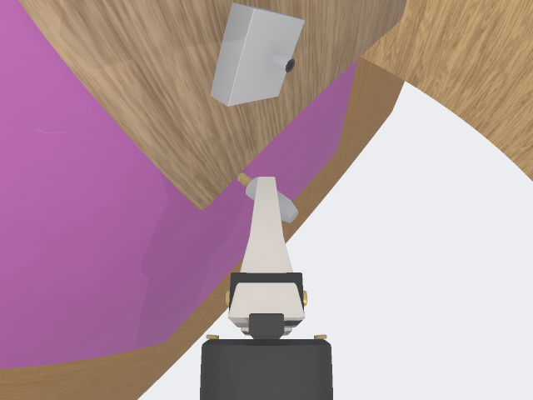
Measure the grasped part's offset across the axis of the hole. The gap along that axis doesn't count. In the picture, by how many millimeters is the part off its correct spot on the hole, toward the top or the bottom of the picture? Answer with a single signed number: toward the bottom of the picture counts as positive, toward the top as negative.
+73.3 mm
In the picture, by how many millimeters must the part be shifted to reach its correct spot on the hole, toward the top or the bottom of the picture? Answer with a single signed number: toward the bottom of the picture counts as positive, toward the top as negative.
-73.3 mm
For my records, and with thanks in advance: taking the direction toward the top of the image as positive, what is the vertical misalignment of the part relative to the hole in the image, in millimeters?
-73.3 mm
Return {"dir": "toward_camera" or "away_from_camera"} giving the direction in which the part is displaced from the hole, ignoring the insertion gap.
{"dir": "toward_camera"}
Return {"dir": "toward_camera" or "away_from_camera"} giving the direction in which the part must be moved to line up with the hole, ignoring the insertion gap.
{"dir": "away_from_camera"}
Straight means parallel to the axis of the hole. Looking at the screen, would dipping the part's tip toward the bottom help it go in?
No
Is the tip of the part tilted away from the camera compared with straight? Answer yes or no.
yes
